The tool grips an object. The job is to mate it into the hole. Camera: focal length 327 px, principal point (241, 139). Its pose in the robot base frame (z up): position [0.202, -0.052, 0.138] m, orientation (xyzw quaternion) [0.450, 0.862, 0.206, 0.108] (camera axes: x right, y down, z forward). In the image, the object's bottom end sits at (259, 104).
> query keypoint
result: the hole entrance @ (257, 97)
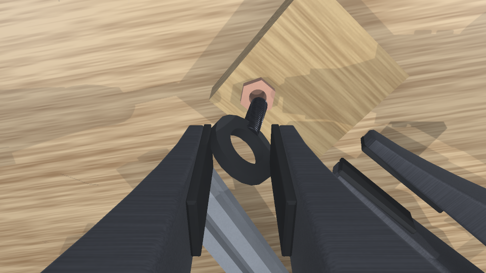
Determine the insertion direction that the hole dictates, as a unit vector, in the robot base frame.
[0.00, 0.00, -1.00]
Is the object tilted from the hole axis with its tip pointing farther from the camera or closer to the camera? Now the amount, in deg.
6.5 degrees closer
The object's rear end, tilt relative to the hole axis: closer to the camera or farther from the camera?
farther
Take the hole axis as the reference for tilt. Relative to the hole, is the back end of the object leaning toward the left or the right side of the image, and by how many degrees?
Toward the left side, 13.5 degrees
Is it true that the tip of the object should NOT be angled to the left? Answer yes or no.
no
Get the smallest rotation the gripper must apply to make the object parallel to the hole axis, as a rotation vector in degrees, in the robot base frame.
[-5, -14, 0]
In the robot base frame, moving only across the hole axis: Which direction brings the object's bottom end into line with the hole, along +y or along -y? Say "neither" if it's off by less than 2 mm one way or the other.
neither
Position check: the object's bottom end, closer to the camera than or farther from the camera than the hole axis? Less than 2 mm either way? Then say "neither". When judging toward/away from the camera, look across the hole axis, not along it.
neither
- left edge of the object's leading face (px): (251, 104)
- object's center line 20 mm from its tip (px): (247, 136)
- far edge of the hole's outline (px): (258, 106)
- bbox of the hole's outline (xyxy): [248, 89, 266, 106]
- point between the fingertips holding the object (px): (241, 146)
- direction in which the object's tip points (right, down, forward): [0.21, -0.57, 0.80]
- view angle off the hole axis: 19.8 degrees
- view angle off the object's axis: 30.3 degrees
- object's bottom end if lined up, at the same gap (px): (259, 108)
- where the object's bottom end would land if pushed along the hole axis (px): (257, 93)
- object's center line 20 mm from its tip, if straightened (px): (262, 128)
